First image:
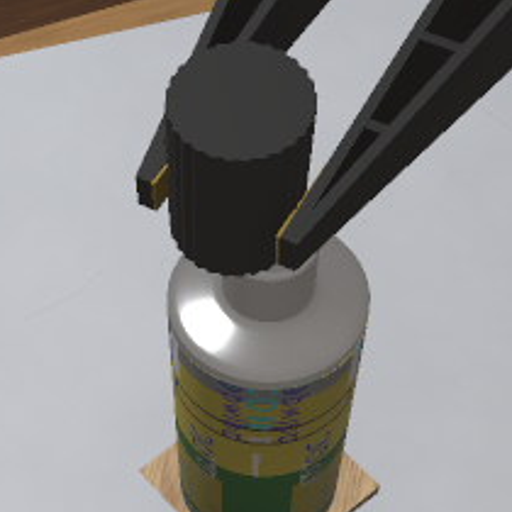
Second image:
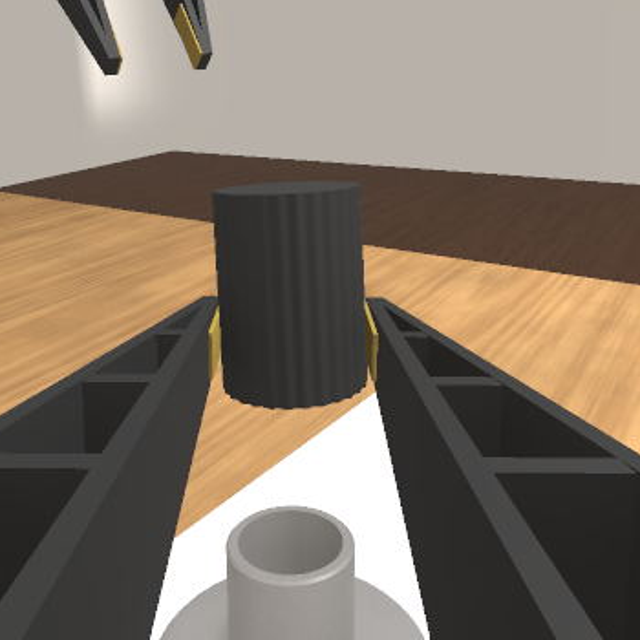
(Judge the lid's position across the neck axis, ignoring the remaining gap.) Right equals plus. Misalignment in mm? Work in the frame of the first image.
-6.7 mm

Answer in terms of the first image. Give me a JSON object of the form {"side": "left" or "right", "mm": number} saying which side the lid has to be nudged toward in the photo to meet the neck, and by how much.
{"side": "right", "mm": 6.7}

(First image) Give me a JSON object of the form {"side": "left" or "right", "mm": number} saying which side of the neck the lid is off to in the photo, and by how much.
{"side": "left", "mm": 6.7}

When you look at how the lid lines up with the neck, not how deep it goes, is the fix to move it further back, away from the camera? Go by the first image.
Yes

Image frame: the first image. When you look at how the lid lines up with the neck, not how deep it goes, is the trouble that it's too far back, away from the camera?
No

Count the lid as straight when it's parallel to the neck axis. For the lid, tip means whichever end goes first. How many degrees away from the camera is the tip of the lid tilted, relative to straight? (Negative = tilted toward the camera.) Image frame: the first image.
2°

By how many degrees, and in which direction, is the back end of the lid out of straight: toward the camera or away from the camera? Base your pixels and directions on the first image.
2°, toward the camera

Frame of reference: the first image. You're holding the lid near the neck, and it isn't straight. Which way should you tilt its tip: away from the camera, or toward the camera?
toward
